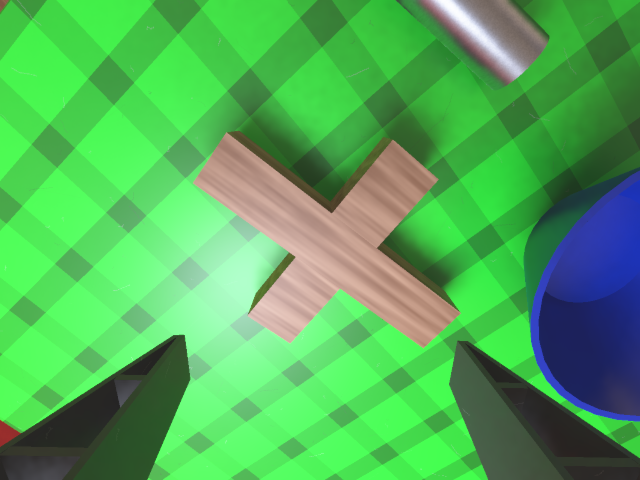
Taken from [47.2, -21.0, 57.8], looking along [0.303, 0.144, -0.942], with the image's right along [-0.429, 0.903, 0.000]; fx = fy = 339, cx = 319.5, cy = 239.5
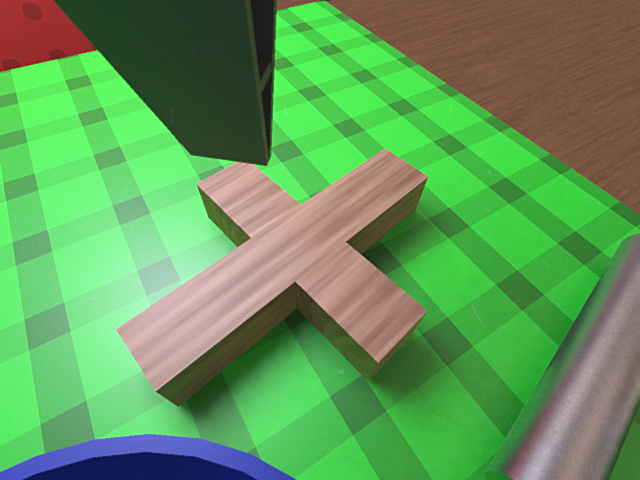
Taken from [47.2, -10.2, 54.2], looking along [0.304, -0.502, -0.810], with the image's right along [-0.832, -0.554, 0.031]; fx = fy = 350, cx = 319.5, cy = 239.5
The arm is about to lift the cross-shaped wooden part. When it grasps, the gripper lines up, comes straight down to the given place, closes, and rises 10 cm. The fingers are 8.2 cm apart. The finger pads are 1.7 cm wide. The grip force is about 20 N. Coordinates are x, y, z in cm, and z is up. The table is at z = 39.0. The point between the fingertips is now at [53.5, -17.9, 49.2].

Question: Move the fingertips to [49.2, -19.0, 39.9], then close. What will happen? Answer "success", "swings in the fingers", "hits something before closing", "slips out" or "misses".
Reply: hits something before closing

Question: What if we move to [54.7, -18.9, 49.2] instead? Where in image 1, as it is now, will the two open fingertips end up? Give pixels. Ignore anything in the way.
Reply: [146, 373] and [407, 378]

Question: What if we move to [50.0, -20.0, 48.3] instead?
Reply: [169, 224] and [448, 231]
